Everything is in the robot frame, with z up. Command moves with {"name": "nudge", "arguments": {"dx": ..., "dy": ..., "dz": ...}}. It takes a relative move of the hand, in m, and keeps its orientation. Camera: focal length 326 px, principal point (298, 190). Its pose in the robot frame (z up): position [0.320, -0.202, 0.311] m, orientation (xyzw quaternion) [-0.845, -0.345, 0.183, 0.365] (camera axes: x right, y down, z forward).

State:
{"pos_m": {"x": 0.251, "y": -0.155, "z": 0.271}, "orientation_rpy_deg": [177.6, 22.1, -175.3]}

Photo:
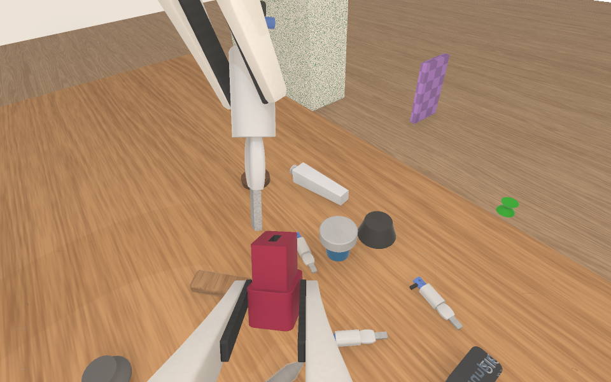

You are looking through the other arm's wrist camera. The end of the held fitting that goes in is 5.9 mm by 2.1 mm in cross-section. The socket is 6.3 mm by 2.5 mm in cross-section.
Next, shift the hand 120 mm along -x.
{"name": "nudge", "arguments": {"dx": -0.120, "dy": 0.000, "dz": 0.000}}

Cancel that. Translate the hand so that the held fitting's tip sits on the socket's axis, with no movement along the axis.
{"name": "nudge", "arguments": {"dx": 0.002, "dy": 0.005, "dz": -0.001}}
